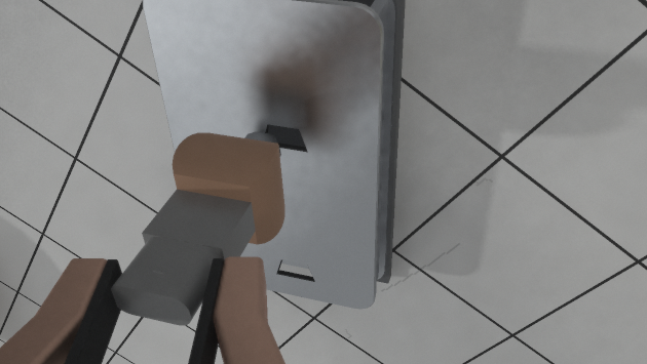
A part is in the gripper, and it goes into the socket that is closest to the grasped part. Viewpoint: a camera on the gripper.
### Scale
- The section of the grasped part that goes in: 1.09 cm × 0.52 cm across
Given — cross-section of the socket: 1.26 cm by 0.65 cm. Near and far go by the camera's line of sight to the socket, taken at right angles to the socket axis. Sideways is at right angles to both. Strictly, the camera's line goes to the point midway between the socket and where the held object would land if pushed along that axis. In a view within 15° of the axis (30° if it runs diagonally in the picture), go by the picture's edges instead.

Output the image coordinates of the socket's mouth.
[283, 137]
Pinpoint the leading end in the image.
[265, 138]
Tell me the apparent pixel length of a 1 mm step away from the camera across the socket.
2.8
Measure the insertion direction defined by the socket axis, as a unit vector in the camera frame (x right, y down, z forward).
[0.28, -0.62, 0.74]
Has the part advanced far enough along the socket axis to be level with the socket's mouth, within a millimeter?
yes
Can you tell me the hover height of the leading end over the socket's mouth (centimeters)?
0.0 cm
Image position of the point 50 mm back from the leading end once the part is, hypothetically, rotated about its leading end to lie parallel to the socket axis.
[179, 263]
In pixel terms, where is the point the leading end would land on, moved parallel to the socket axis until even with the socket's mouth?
[265, 138]
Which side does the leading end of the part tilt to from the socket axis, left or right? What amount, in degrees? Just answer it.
0°
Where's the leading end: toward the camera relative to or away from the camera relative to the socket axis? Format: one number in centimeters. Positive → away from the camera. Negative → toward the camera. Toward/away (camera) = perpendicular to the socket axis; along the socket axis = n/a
0.4
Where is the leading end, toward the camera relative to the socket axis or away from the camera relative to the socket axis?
away
